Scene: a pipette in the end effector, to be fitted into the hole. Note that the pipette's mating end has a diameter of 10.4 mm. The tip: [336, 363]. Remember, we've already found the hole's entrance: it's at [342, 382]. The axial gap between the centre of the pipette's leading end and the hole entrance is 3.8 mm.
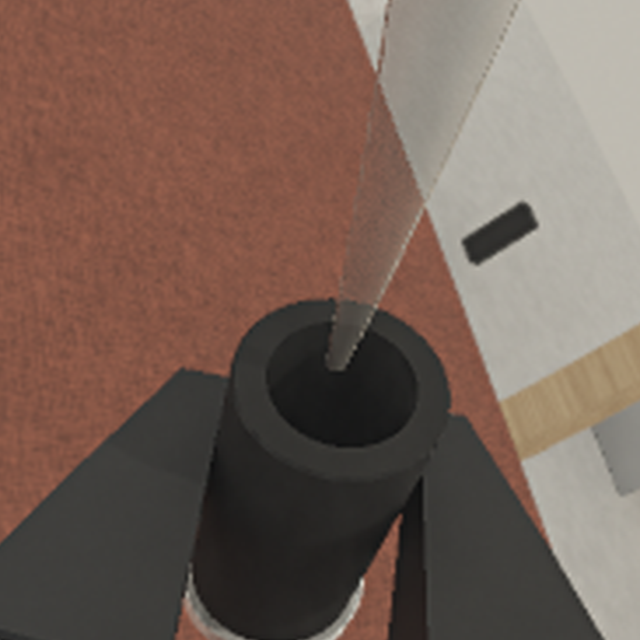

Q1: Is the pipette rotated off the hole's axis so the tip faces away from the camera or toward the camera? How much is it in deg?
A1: 0.0°
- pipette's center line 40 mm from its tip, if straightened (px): [430, 66]
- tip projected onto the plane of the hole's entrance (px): [329, 383]
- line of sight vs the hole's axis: 35.5°
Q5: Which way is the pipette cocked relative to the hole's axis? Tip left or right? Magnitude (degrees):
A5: left, 0.2°
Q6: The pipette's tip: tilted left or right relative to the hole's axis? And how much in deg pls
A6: left, 0.2°
